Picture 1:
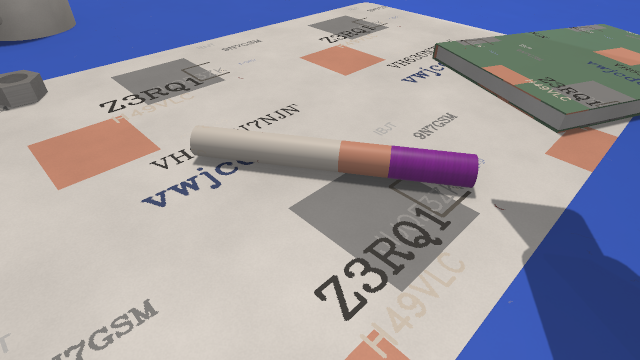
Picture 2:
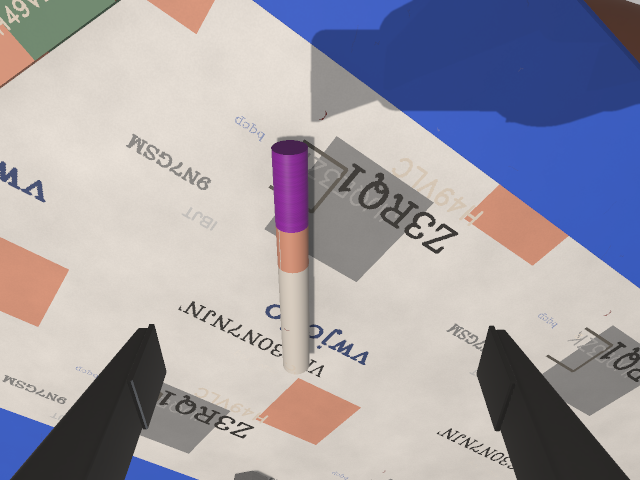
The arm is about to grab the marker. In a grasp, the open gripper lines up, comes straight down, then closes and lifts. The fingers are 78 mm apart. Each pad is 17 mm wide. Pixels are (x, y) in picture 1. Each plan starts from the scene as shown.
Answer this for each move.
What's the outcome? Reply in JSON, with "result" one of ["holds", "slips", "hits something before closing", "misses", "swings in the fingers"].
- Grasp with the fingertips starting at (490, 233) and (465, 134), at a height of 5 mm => {"result": "holds"}
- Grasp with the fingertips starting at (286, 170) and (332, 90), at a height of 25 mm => {"result": "misses"}
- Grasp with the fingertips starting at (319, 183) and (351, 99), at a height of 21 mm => {"result": "misses"}
